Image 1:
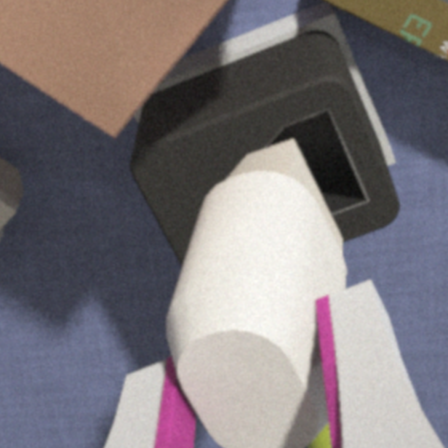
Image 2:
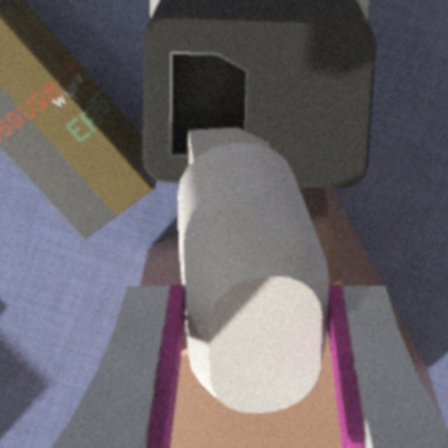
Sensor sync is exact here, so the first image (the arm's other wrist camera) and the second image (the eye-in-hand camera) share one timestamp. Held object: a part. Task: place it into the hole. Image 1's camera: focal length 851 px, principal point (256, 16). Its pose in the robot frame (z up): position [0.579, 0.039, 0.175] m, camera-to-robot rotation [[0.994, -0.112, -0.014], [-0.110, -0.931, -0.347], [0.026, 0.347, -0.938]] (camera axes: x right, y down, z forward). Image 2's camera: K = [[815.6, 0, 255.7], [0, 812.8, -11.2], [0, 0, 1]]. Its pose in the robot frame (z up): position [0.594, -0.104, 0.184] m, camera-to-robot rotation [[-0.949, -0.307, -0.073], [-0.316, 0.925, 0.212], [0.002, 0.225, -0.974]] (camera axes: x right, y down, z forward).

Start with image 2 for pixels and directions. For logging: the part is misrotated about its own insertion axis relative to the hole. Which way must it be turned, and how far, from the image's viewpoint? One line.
clockwise 2 degrees
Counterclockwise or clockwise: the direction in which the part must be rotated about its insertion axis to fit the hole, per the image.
clockwise
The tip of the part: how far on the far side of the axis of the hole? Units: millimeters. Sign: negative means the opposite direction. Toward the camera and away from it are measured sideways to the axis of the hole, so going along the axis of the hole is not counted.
6.7
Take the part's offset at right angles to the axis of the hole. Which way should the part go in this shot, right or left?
It should go left.
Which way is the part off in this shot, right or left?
It's off to the right.
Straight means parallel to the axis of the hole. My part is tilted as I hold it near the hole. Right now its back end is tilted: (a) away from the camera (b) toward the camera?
a
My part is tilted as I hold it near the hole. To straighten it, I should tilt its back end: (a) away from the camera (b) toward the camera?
b
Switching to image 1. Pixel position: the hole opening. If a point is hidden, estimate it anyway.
(312, 169)
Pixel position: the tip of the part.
(280, 201)
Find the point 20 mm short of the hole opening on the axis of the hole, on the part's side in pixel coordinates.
(323, 230)
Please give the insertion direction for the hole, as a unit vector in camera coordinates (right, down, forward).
[-0.03, -0.35, 0.94]
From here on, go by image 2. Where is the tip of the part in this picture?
(229, 181)
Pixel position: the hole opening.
(208, 105)
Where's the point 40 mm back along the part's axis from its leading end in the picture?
(262, 332)
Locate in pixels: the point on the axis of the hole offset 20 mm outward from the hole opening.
(202, 147)
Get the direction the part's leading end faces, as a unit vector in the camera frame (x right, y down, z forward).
[-0.14, -0.27, 0.95]
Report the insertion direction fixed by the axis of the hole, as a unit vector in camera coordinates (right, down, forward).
[0.00, -0.22, 0.97]
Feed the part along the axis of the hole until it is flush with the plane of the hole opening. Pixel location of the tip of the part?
(231, 139)
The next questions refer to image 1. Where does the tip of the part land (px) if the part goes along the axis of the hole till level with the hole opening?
(275, 148)
